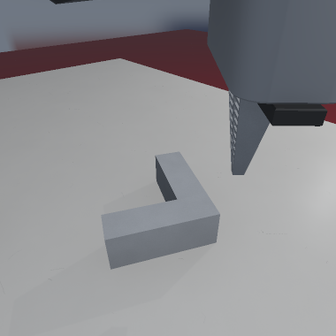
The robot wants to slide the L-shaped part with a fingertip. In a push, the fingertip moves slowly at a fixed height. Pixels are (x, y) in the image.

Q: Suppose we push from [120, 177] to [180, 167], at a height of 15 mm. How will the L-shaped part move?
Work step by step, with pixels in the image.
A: In the image, it goes mostly right.
The center of mass is at [169, 207].
The push's line passes above the center of mass.
Pushing right, above the center of mass, turns it clockwise.
Answer: It slides, and turns clockwise by about 20° (seen from above).
